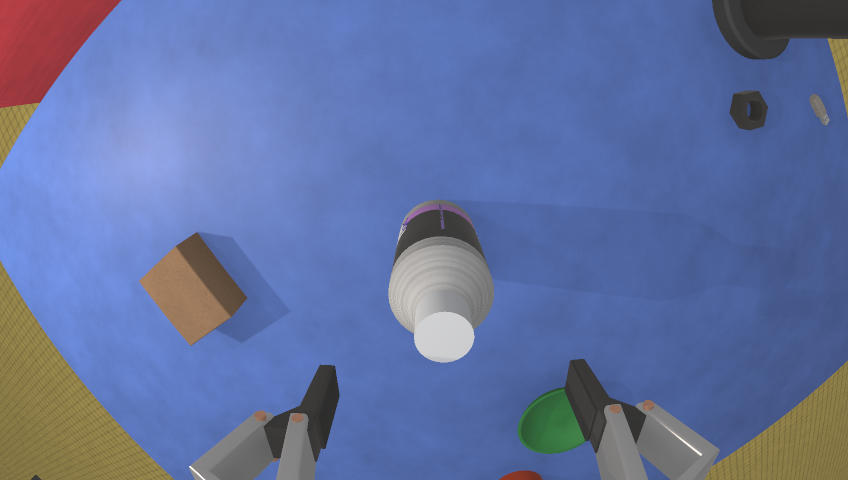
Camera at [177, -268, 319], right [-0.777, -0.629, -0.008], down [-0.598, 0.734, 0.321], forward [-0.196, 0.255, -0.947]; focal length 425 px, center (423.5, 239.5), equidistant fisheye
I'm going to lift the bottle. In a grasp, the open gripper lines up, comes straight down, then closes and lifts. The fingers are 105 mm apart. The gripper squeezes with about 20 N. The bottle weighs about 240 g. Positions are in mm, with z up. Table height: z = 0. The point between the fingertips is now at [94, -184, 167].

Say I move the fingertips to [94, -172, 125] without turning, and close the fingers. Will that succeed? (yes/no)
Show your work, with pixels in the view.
Open fingertips: [339, 347] and [530, 344]
Their height above the table: 125 mm
Way in: clear.
The fingers overlap it by 25 mm from their tips.
They meet a corner or a slope.
That's too steep for friction to hold.
Answer: no

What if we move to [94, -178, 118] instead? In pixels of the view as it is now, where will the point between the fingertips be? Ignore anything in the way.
[441, 334]

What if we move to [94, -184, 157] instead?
[452, 369]

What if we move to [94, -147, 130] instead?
[406, 381]

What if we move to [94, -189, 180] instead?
[463, 394]

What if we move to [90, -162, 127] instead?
[428, 365]

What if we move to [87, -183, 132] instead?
[457, 349]

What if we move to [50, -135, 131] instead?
[450, 429]

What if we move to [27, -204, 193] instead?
[594, 454]
